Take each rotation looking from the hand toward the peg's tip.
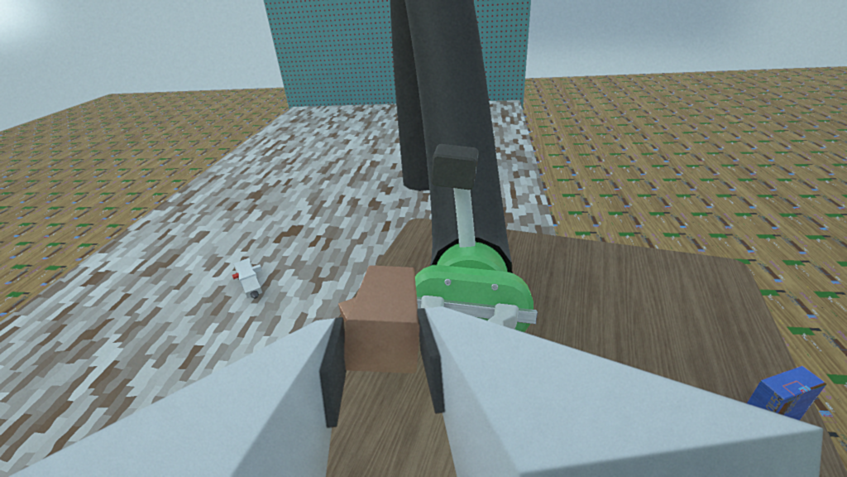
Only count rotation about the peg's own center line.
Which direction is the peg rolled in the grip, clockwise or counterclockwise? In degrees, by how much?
8° clockwise
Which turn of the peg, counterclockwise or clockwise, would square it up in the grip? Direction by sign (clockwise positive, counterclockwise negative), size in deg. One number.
-8
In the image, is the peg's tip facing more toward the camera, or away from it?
Away
